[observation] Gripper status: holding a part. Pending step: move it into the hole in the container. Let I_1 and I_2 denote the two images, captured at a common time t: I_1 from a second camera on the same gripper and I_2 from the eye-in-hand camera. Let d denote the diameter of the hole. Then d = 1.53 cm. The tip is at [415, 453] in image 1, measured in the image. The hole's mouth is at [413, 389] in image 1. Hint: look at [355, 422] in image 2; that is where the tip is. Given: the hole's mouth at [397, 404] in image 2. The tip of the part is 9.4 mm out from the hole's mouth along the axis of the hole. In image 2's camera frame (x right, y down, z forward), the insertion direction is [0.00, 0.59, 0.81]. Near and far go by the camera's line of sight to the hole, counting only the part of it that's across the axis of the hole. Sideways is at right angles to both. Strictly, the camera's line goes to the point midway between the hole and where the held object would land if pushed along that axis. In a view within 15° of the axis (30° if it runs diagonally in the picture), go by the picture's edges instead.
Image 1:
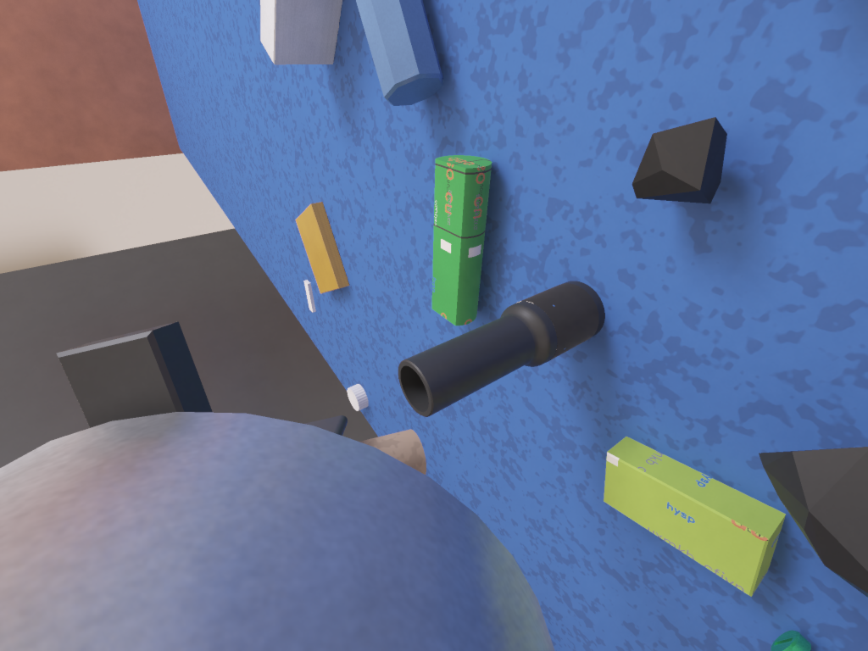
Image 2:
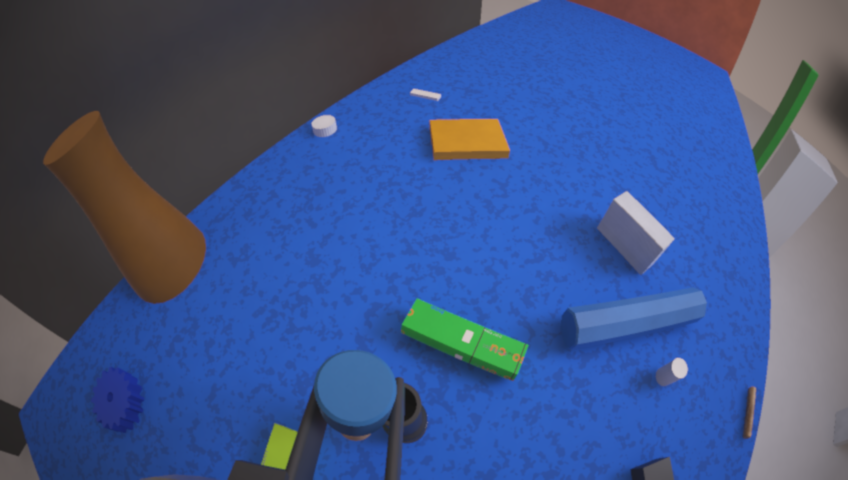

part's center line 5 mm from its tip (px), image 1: [399, 458]
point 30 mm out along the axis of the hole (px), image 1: [322, 433]
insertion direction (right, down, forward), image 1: [0.81, -0.32, 0.49]
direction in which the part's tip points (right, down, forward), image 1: [0.90, -0.15, 0.42]
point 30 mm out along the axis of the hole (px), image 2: [389, 389]
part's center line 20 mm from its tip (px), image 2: [355, 409]
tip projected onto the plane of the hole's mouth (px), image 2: [360, 425]
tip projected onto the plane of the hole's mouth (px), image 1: [442, 438]
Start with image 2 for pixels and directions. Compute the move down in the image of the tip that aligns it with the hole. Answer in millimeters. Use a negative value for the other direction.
-9.2
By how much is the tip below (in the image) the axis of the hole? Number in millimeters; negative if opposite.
9.2
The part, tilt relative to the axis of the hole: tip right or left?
left
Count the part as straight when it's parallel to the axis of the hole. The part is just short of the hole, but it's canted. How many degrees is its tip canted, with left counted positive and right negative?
+10°
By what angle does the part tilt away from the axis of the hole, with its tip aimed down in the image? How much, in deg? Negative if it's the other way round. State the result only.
7
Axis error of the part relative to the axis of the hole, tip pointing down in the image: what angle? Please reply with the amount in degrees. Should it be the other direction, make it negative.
7
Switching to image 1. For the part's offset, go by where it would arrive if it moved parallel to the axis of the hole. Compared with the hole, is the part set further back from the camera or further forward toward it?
Further forward
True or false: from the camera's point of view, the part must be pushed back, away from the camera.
True
